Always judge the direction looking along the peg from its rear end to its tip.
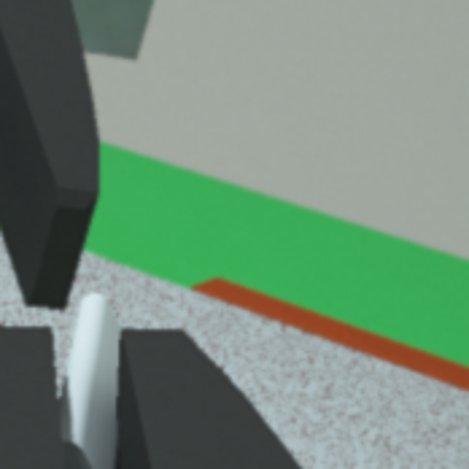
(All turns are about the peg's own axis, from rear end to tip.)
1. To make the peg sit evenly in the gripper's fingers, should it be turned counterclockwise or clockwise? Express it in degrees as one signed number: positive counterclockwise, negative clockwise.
-28
